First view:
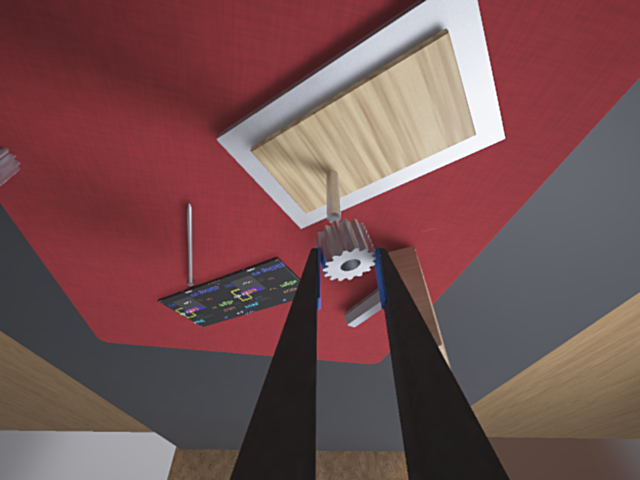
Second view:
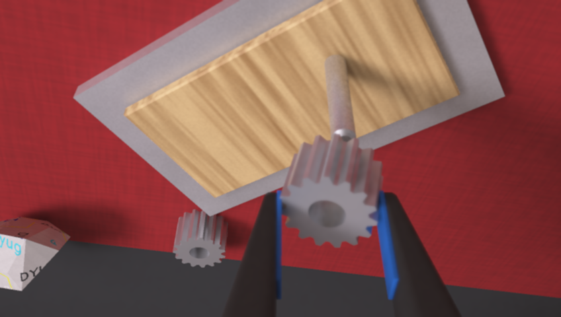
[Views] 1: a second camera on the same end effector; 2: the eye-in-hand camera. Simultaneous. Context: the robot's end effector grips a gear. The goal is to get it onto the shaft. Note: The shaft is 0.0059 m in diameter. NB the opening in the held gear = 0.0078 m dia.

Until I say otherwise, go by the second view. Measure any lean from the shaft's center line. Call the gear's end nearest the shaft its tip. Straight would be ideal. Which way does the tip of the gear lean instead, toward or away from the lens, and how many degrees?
Away from the lens, 7°

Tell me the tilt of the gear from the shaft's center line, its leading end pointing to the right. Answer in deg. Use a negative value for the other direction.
+12

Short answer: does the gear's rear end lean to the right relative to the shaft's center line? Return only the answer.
No

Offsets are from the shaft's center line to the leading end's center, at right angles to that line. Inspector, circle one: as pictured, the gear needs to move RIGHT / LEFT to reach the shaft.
Right

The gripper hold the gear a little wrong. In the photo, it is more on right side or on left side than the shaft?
Left side

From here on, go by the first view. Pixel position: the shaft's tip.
[334, 219]

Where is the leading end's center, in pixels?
[340, 236]

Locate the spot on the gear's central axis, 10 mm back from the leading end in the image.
[347, 256]

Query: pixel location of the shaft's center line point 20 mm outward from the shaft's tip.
[335, 257]

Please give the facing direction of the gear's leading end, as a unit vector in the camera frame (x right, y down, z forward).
[-0.22, -0.76, 0.62]

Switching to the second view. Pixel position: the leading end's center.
[337, 170]

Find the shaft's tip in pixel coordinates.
[344, 141]

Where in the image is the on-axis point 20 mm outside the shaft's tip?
[351, 207]

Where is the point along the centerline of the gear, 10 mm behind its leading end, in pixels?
[330, 201]

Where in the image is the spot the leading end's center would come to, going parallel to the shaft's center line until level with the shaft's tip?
[334, 141]

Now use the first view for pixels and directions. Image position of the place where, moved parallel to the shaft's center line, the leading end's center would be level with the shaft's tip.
[339, 219]

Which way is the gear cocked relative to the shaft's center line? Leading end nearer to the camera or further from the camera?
Nearer

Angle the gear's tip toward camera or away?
away
